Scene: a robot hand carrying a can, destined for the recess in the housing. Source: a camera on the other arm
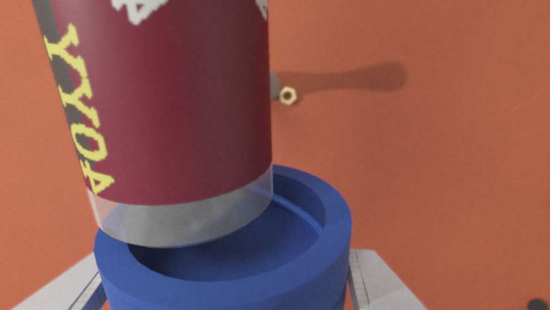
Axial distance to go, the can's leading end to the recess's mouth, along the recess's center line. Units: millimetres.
3.2 mm
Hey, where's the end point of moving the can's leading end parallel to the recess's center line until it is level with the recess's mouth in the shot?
(192, 211)
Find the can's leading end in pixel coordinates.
(191, 200)
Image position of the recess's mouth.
(230, 211)
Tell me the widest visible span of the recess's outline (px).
201 px
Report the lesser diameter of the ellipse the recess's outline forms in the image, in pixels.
109 px
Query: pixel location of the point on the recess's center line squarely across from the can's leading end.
(229, 200)
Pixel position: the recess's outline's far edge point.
(221, 171)
